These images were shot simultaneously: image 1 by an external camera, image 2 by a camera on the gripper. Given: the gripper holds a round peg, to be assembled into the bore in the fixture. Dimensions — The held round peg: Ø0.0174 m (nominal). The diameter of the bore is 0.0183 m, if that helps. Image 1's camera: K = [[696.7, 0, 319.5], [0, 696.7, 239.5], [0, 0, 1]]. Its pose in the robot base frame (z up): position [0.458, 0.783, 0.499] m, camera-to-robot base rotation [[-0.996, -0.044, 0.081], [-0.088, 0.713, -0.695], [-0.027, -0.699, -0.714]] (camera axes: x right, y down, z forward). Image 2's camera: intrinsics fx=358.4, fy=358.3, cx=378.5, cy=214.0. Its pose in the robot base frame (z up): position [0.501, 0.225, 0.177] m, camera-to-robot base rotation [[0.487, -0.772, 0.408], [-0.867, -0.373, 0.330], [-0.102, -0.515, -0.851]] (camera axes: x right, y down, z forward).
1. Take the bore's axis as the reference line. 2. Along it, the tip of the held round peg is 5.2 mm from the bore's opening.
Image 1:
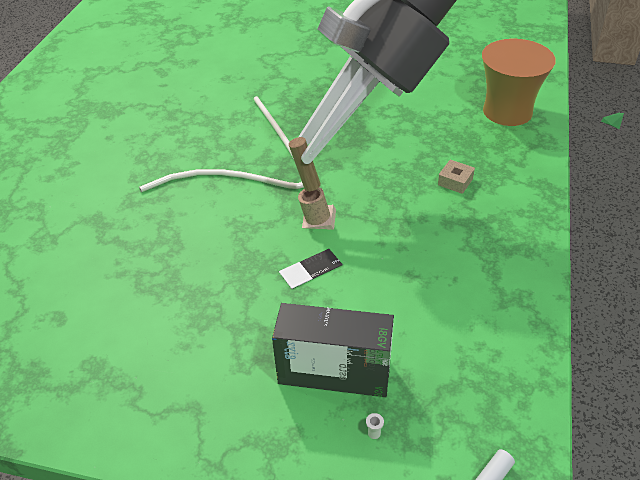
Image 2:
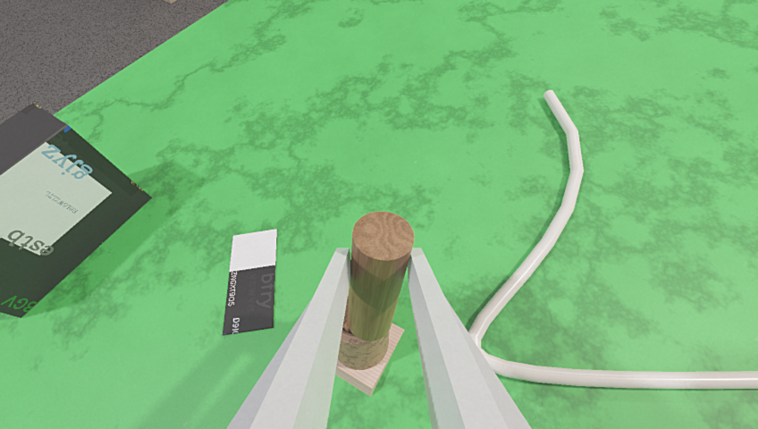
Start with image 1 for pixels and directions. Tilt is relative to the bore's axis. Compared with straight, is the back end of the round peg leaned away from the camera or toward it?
Away from the camera
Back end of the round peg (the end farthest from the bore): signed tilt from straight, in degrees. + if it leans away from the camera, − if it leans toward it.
5°
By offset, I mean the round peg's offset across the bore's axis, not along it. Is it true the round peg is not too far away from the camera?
No
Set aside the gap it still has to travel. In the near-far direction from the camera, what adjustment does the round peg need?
Move it nearer the camera.
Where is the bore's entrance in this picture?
(310, 194)
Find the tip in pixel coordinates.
(312, 185)
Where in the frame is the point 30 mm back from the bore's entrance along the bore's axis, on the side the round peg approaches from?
(303, 171)
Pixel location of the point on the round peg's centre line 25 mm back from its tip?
(305, 165)
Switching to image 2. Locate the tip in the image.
(369, 319)
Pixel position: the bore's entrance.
(358, 311)
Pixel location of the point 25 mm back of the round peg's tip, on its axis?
(375, 286)
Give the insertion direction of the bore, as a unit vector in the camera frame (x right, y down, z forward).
[0.00, 0.66, 0.75]
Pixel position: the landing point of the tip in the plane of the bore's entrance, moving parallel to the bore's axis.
(369, 325)
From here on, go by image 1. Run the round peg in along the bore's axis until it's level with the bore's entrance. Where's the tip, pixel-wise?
(313, 189)
